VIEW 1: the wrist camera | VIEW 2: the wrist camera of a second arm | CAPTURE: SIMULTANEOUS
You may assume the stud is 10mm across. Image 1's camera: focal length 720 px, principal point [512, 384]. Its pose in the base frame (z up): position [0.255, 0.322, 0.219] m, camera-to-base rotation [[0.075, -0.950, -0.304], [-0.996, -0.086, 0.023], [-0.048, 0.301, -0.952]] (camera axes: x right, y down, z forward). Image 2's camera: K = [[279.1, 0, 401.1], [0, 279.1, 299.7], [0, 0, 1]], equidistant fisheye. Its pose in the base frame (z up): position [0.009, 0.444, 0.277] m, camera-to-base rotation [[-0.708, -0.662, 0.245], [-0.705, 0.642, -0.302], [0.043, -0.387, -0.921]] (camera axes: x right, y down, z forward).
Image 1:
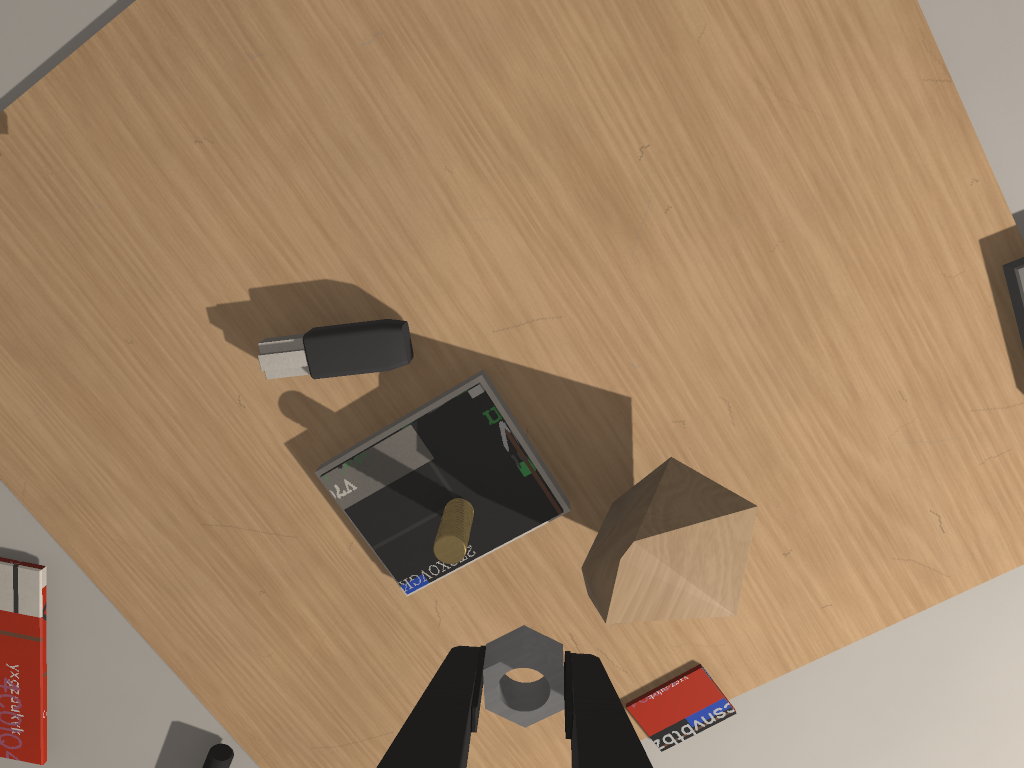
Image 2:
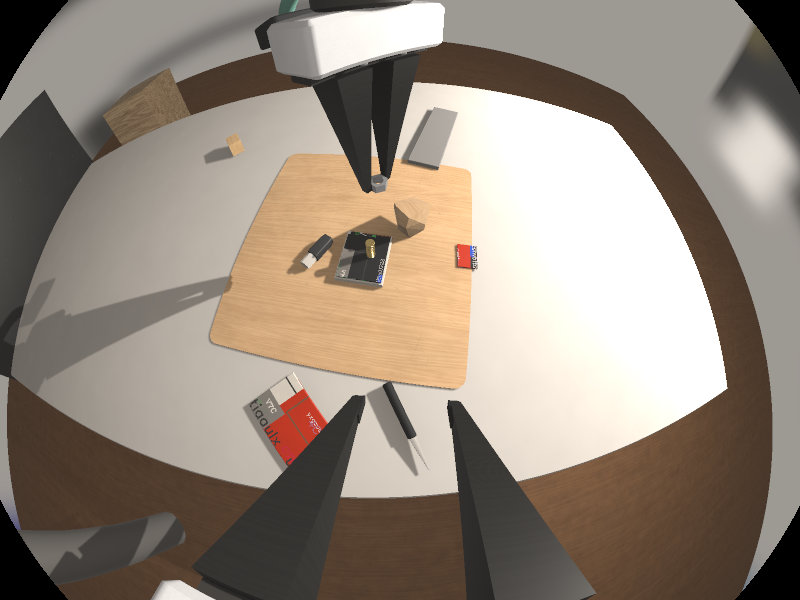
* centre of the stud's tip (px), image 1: [449, 550]
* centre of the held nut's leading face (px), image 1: [525, 661]
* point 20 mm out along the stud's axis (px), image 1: [439, 589]
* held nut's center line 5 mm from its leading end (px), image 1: [524, 678]
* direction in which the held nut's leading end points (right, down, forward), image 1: [0.05, -0.29, 0.96]
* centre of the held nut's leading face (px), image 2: [378, 186]
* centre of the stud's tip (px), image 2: [369, 242]
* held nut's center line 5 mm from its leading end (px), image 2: [377, 183]
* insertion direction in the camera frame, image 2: [-0.04, 0.39, 0.92]
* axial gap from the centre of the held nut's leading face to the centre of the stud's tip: 58.5 mm
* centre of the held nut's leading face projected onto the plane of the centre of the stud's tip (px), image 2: [379, 224]
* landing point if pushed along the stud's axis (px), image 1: [531, 526]
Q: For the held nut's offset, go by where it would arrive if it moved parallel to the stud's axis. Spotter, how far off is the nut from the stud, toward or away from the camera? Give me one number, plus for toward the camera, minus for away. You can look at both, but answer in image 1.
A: +11.9 mm
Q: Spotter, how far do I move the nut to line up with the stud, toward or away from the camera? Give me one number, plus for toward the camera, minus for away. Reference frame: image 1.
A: -11.9 mm
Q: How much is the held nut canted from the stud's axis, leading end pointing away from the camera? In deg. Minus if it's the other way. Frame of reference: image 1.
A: +1
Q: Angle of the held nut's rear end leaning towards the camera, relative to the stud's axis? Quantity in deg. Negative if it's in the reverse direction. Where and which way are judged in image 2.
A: -1
